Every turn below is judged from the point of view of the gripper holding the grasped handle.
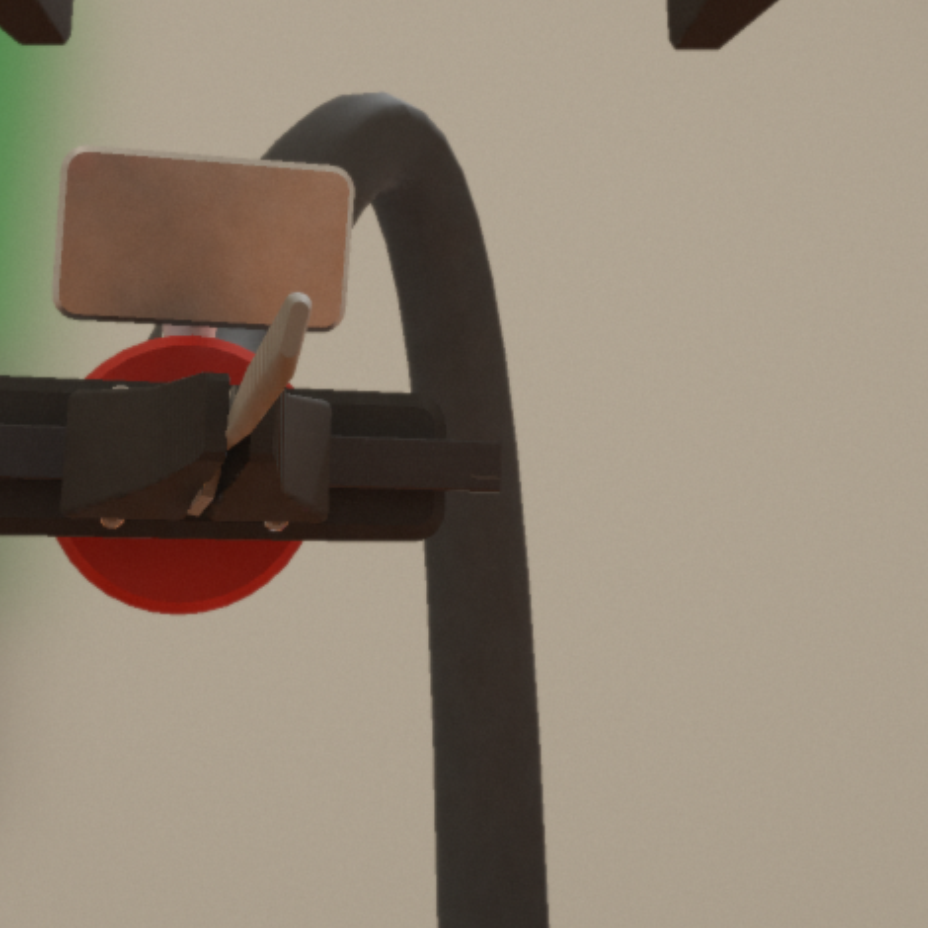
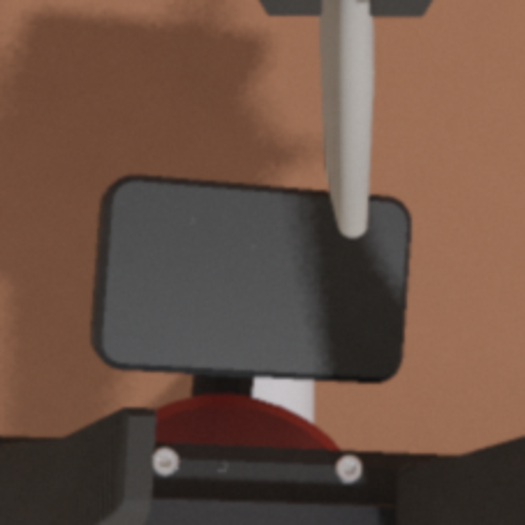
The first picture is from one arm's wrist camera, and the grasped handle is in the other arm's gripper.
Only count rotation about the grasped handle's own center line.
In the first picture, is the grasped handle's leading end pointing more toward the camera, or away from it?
toward
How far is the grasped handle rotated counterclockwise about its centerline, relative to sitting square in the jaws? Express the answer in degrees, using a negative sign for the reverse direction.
+13
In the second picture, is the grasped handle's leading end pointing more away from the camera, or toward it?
away
